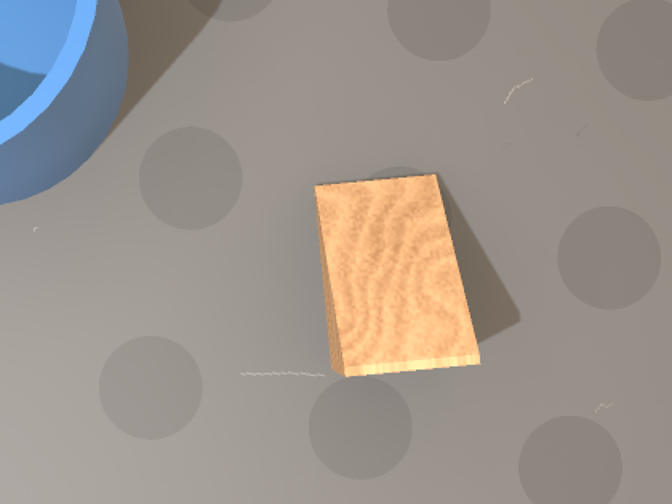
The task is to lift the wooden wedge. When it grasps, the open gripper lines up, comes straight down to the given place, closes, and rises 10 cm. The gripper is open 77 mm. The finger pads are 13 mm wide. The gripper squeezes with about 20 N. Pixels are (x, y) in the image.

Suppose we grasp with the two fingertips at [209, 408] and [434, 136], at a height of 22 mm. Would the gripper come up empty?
Yes.
